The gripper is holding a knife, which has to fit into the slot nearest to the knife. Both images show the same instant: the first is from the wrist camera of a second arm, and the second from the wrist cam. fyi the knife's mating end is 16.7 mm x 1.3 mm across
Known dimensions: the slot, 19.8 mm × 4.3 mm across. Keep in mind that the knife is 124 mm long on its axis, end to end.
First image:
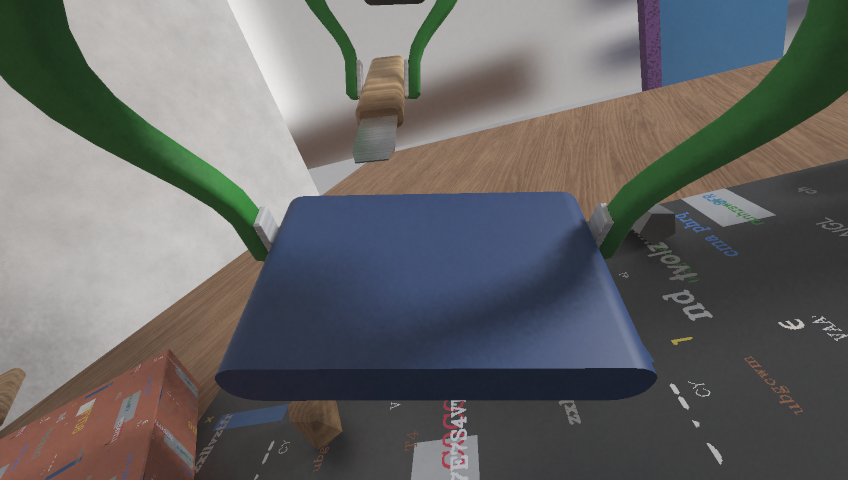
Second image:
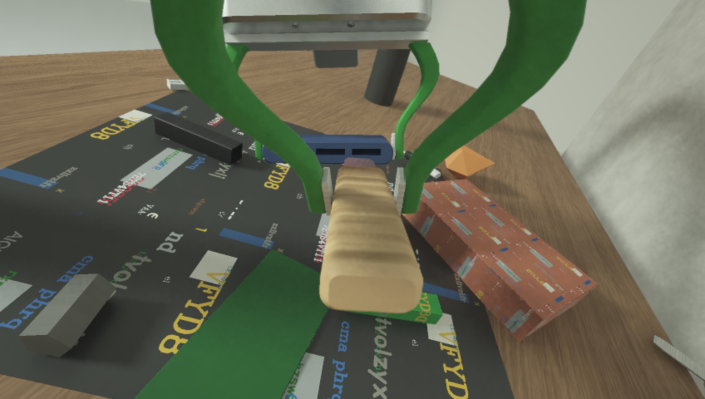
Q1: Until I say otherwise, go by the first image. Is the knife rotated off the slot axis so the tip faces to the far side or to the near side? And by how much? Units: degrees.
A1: 4° to the near side
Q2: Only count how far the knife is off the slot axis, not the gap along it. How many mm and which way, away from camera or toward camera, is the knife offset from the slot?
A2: 2 mm toward the camera.
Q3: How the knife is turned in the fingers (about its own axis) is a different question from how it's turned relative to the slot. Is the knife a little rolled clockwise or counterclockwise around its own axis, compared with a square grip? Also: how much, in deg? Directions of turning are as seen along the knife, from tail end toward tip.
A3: 5° clockwise
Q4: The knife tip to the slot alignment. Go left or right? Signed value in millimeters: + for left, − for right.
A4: 4
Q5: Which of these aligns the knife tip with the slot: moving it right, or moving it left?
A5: left
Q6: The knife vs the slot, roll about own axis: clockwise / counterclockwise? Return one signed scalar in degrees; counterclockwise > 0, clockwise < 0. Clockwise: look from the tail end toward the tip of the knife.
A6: -4
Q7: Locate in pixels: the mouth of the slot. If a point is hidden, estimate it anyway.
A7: [347, 210]
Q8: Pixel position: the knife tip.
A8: [371, 161]
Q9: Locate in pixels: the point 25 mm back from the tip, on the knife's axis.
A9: [376, 132]
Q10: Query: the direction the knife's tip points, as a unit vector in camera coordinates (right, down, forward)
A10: [0.02, 0.65, -0.76]
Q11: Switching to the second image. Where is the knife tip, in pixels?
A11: [359, 158]
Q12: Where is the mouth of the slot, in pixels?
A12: [366, 152]
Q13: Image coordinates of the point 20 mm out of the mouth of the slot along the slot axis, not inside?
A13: [366, 156]
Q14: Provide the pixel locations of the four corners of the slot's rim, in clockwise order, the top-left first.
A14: [351, 148], [380, 148], [380, 155], [351, 155]
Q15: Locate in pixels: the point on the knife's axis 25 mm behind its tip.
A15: [360, 169]
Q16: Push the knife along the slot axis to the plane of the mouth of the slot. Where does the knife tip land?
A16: [359, 151]
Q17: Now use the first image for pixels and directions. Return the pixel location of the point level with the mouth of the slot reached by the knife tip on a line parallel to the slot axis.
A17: [361, 210]
